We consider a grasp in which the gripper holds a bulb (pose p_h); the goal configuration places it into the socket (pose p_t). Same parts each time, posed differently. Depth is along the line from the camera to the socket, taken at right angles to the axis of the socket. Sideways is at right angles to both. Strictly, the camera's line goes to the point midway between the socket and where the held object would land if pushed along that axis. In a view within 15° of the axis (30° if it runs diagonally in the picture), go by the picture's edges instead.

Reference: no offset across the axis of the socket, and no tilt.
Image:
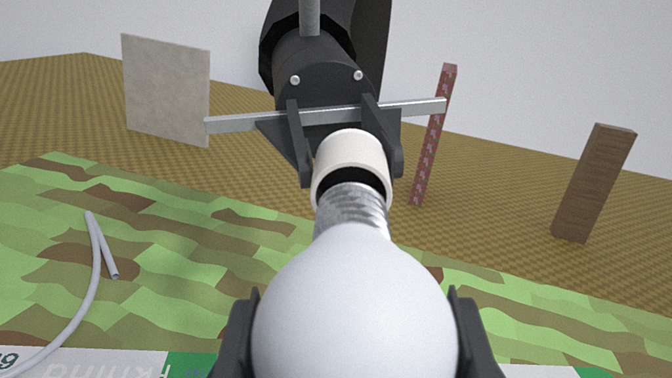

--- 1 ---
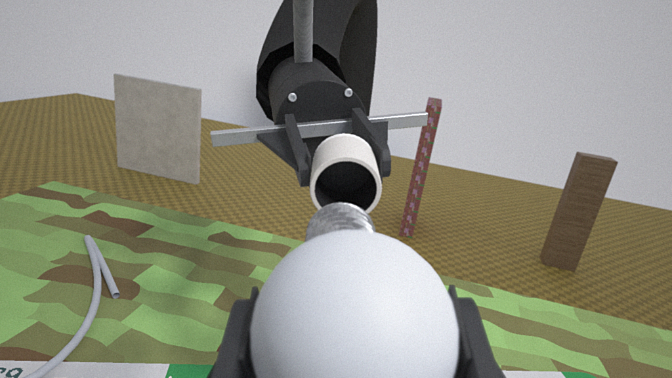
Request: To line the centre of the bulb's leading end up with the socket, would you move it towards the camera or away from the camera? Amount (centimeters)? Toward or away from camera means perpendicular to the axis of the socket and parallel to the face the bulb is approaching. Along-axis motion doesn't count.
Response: Towards, 0.27 cm

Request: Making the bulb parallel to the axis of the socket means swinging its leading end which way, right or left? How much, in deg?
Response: Right, 3°

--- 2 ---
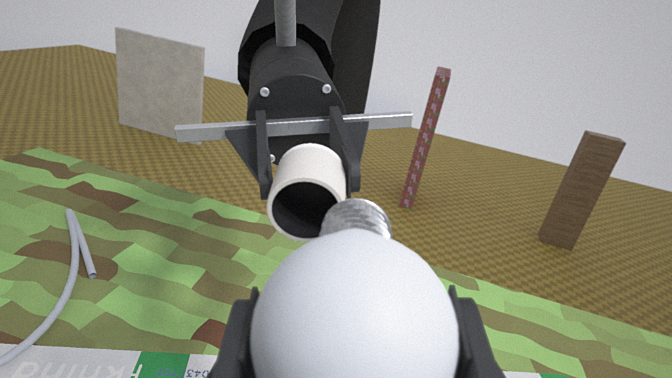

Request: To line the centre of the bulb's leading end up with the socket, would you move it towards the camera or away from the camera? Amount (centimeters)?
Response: Away, 0.21 cm

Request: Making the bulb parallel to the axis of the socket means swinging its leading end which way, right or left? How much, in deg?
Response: Left, 2°

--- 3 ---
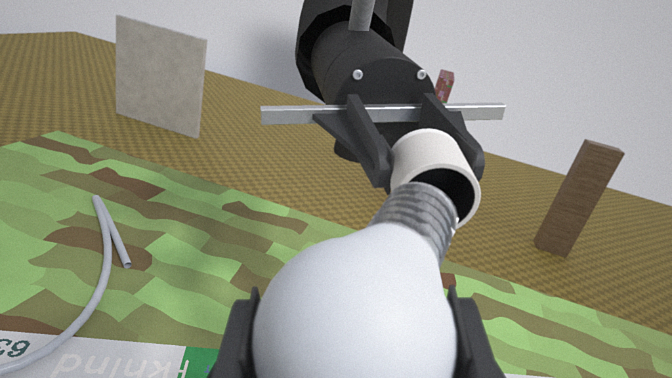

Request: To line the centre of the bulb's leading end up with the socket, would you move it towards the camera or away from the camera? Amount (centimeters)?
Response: Away, 0.29 cm

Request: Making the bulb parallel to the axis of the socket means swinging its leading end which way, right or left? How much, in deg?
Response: Left, 25°

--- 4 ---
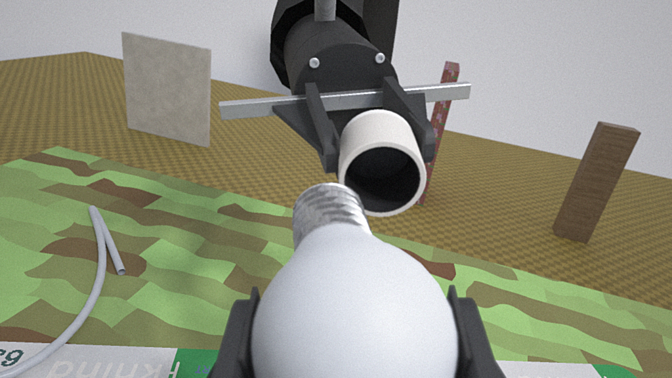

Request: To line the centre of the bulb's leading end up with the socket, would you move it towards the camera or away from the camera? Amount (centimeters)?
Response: Towards, 0.92 cm

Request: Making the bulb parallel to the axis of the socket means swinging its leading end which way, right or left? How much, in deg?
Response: Right, 9°

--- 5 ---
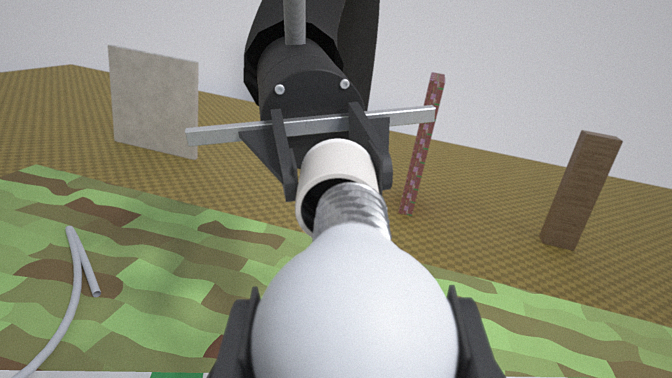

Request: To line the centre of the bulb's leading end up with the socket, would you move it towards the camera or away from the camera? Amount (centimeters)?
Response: 0.00 cm

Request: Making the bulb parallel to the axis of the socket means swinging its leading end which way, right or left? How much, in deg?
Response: Left, 2°

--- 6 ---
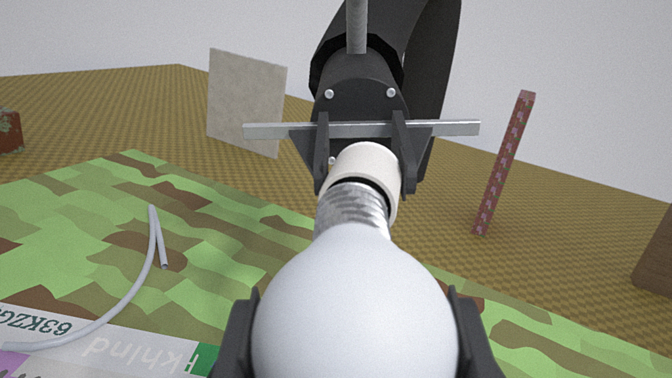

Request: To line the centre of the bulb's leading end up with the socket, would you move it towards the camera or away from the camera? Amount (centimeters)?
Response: Away, 0.49 cm

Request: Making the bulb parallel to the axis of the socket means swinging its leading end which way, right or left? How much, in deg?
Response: Right, 11°
